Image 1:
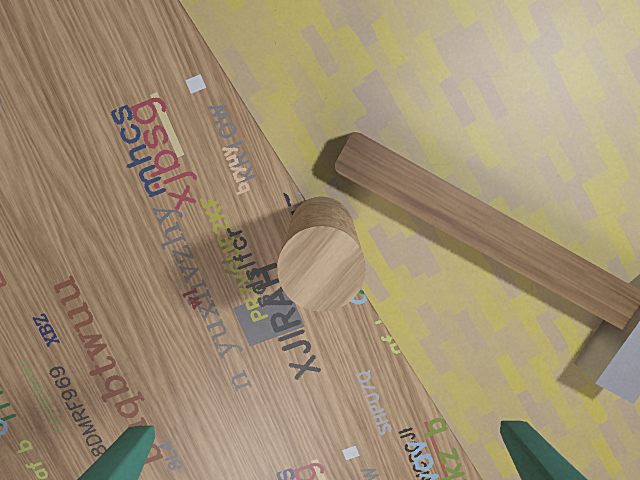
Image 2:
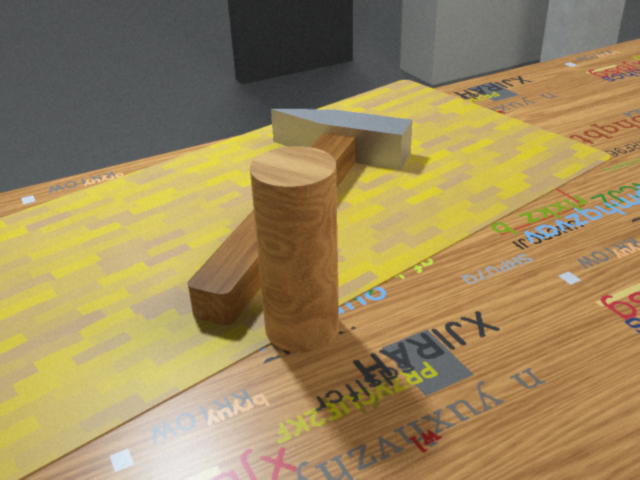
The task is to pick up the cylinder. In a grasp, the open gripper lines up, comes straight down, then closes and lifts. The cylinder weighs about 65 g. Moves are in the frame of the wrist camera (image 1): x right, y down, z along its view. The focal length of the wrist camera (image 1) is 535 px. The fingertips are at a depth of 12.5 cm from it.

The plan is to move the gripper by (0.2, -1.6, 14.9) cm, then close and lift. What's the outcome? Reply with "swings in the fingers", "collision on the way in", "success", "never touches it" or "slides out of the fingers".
slides out of the fingers
